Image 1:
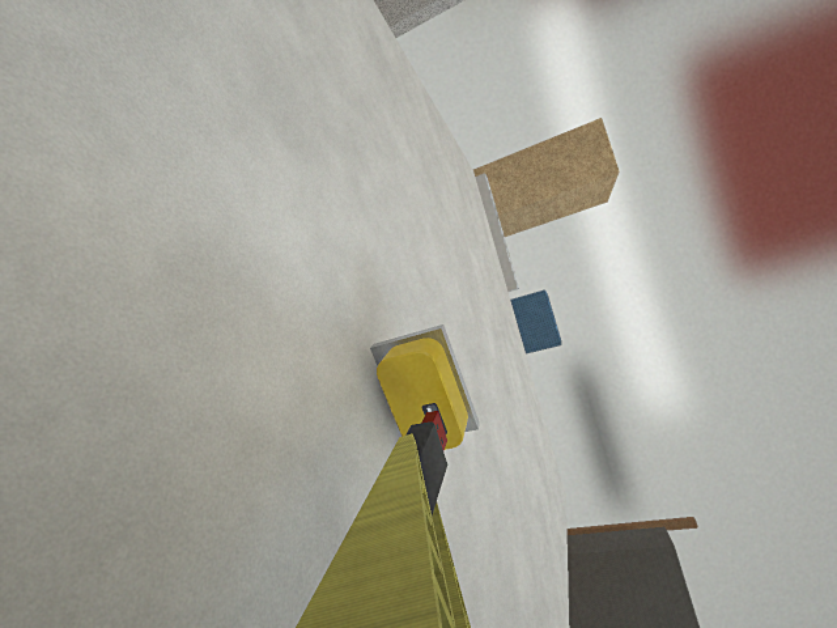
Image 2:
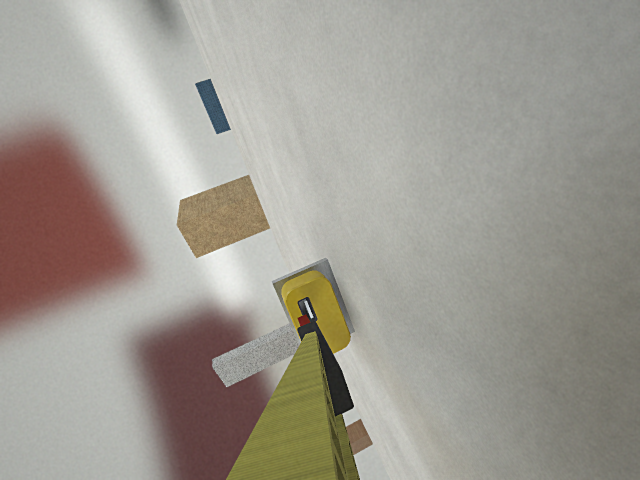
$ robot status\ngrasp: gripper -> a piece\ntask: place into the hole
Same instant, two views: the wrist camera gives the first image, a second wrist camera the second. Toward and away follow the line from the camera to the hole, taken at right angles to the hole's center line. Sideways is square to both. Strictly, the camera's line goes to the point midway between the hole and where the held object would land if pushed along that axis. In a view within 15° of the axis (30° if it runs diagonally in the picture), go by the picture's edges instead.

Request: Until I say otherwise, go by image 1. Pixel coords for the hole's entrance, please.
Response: [434, 419]
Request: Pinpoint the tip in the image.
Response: [437, 426]
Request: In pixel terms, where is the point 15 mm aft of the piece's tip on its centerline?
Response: [427, 450]
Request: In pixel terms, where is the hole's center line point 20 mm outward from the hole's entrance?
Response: [422, 452]
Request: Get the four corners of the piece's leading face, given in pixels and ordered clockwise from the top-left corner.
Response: [426, 412], [438, 410], [447, 440], [436, 442]
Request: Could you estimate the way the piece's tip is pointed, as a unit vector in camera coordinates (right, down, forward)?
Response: [0.26, -0.24, 0.94]
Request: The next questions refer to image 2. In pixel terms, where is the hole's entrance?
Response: [307, 311]
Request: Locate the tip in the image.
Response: [305, 326]
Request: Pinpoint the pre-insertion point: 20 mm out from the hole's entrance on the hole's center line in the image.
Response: [316, 328]
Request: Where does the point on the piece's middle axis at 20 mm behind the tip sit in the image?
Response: [316, 350]
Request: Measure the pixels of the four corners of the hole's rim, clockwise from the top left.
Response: [298, 302], [307, 298], [316, 319], [307, 323]
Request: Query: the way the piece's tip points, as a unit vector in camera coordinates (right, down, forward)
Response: [-0.26, -0.20, 0.95]
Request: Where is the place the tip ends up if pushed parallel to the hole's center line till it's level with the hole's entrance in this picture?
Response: [301, 318]
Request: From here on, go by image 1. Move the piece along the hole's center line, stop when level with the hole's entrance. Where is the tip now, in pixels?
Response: [442, 412]
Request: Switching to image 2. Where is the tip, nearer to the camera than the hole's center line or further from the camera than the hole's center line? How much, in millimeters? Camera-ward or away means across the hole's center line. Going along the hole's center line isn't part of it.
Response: further, 2.2 mm
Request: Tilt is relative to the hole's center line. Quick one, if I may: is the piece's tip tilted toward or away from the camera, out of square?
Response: Toward
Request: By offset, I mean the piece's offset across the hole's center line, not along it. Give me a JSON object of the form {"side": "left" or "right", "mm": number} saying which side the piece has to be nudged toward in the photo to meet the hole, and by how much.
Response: {"side": "right", "mm": 4.1}
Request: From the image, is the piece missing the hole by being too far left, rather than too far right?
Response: Yes
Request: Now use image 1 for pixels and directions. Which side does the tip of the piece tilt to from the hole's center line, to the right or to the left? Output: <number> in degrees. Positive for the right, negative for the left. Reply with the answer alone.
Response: 2
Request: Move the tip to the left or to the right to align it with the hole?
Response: left
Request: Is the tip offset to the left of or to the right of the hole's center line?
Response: right
